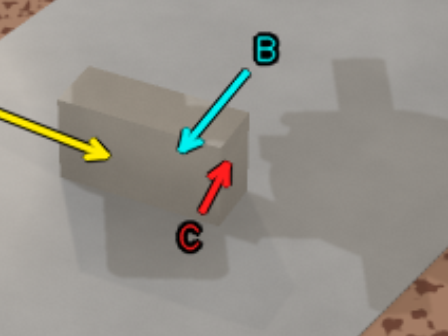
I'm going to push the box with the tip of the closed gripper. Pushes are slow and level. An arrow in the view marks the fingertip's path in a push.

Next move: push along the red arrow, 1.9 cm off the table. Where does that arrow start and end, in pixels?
From [202, 210] to [226, 165]

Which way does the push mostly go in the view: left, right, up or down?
up

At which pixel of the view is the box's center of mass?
[153, 145]

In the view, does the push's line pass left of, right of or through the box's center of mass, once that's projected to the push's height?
Right of it

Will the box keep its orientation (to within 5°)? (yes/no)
no
